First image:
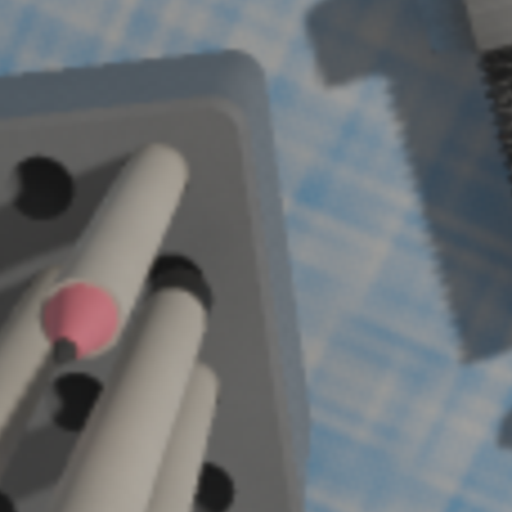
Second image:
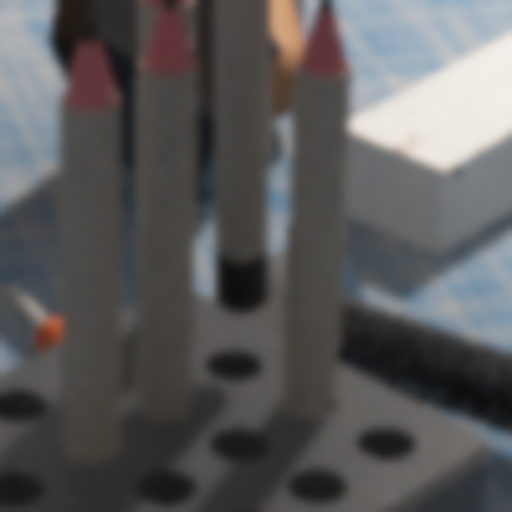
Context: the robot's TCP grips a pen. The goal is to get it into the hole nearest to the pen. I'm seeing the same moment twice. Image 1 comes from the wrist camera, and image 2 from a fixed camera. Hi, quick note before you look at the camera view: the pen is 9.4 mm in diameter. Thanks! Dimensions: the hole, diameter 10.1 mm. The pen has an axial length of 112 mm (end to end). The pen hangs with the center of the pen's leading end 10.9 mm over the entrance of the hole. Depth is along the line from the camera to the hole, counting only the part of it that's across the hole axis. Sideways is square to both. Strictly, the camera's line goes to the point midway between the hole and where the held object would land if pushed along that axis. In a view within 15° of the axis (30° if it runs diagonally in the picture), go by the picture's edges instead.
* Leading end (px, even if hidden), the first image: [181, 296]
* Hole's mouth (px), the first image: [171, 284]
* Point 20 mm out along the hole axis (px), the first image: [155, 328]
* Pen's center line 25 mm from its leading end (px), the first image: [158, 354]
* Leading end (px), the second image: [241, 302]
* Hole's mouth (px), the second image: [234, 365]
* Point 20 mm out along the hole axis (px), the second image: [236, 266]
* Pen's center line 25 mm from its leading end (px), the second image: [242, 175]
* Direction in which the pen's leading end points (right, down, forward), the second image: [-0.05, 0.87, 0.49]
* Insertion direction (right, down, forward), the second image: [-0.07, 0.86, 0.50]
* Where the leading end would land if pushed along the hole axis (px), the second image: [239, 356]
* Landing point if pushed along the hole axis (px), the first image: [189, 273]

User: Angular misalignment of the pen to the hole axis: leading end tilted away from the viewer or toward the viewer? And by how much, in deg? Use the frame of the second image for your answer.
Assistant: 0.5° toward

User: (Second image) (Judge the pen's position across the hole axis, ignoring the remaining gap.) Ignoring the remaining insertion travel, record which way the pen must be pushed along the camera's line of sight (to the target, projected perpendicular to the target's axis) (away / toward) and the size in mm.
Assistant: Toward, 3.1 mm

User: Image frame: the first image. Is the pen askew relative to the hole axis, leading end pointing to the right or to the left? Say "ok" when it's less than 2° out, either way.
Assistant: ok

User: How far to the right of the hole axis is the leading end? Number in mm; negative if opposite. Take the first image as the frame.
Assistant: 2.0

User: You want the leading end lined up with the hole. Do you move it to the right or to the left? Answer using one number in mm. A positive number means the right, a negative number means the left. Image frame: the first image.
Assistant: -2.0
